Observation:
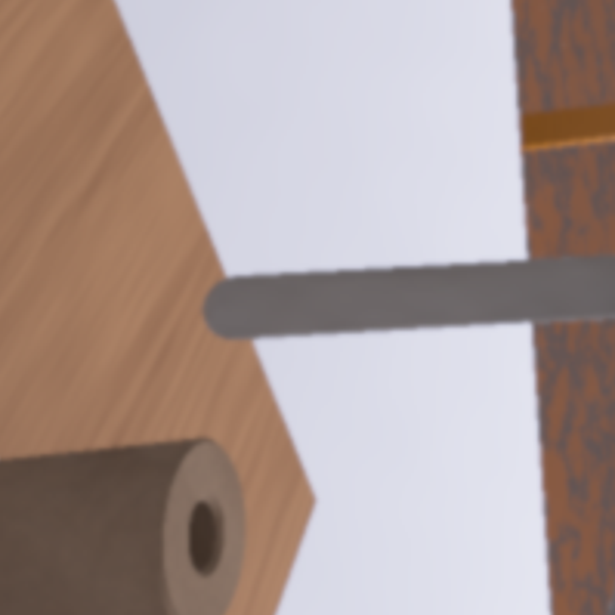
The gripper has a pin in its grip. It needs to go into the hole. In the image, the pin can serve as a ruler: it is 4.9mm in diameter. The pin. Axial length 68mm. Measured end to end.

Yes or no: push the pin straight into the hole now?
No. Tilt the pin's tail end 3 deg up in the image and 9 deg towards the camera, pivoting on its tip. Move the pin 16.8 mm down in the image and 6.4 mm away from the camera. Then slide it straight in.
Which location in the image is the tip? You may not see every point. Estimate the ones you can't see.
(204, 309)
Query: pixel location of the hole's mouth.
(206, 534)
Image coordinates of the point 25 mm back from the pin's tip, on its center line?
(536, 290)
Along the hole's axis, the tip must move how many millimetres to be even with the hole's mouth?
3.0 mm
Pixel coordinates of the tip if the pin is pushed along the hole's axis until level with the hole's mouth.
(166, 313)
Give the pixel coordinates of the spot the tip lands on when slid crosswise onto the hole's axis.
(244, 530)
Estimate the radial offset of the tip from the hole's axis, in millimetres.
18.0 mm
